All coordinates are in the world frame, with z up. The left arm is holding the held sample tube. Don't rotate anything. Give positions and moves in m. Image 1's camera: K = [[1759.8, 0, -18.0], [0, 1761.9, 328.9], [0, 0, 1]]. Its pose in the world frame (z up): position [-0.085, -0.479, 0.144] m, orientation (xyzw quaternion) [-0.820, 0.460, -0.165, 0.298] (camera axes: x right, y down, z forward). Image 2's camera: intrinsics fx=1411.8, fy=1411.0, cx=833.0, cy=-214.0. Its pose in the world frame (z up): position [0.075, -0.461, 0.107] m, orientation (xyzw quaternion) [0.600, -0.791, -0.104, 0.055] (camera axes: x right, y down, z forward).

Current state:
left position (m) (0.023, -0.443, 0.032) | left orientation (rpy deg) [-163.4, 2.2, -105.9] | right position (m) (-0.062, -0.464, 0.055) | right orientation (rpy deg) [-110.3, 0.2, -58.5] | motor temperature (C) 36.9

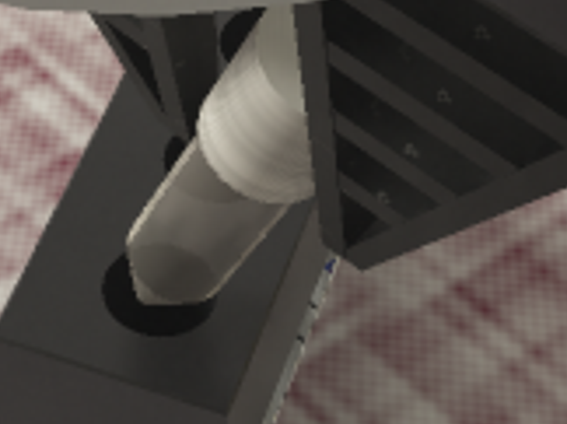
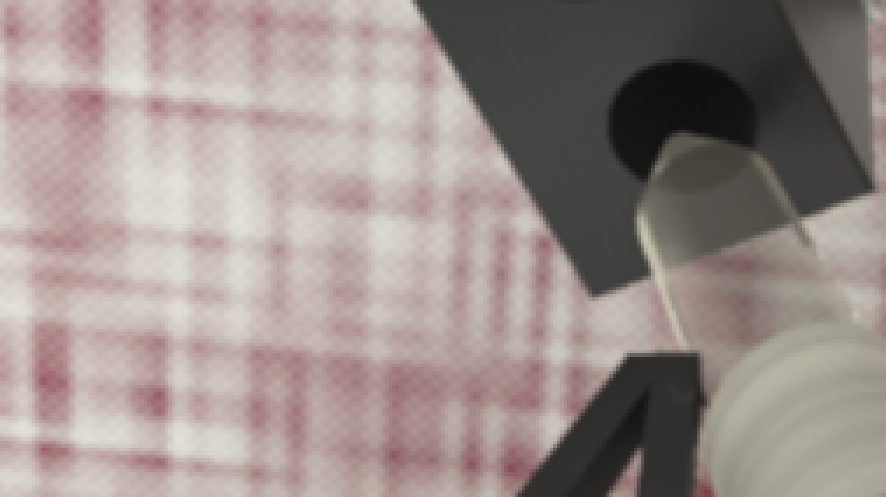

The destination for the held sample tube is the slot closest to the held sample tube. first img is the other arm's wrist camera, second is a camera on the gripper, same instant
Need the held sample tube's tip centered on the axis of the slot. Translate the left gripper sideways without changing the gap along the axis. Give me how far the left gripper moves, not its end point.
(0.001, -0.001, 0.000)

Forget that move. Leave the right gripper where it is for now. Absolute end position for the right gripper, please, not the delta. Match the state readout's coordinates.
(-0.062, -0.464, 0.055)
